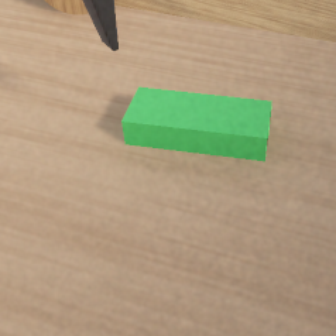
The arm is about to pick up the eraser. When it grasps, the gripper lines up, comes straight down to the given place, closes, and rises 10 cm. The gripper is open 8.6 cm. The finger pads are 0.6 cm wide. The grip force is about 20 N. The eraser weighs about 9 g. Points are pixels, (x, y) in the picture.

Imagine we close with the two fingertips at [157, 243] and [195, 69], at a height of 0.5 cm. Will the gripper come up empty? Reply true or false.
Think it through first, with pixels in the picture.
Way in: clear.
The fingers overlap it by 0.6 cm from their tips.
Width at the pads: 2.0 cm
Once gripped, the pads press on it head-on.
Weight: about 9 g
Center of mass: [199, 122], 0.6 cm horizontally from the middle of where it's gripped
The pads can hold that.
Answer: false
